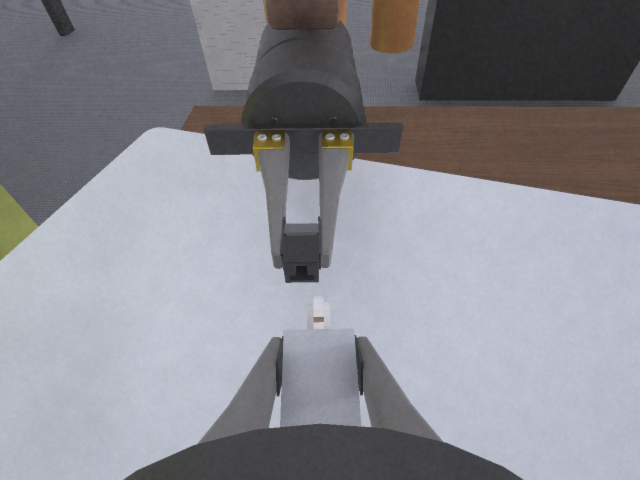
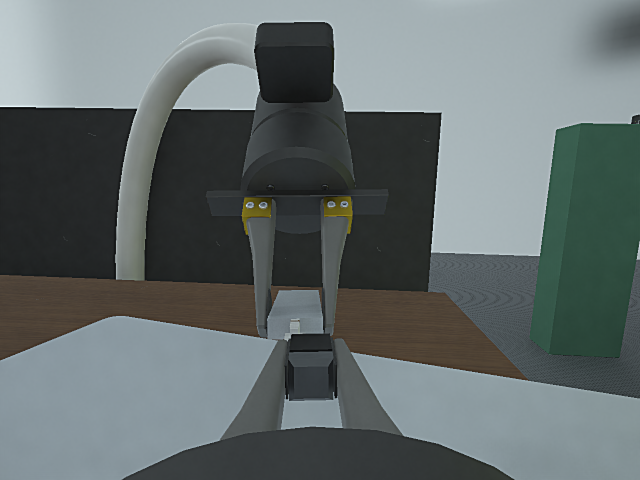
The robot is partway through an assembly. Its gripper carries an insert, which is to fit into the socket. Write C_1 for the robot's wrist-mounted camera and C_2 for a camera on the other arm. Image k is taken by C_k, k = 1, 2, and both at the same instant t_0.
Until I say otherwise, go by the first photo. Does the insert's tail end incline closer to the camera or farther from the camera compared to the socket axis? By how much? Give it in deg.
farther, 5°

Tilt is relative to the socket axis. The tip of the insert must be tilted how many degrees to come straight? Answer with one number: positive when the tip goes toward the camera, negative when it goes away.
-5°

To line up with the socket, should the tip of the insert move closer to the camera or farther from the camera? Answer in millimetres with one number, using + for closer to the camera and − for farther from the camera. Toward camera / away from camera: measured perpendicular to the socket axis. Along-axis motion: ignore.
-0.2
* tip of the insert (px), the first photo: [318, 300]
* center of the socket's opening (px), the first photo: [301, 273]
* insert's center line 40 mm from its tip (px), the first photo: [320, 406]
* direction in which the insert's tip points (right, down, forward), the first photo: [-0.02, -0.82, 0.57]
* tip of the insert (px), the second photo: [294, 337]
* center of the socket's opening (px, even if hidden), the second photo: [310, 351]
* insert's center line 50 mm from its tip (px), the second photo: [297, 310]
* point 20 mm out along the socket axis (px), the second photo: [310, 332]
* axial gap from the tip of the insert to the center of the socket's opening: 13.7 mm
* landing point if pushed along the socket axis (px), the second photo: [292, 351]
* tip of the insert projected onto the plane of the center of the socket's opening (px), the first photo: [317, 273]

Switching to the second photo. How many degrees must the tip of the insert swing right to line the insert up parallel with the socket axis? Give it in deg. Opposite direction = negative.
0
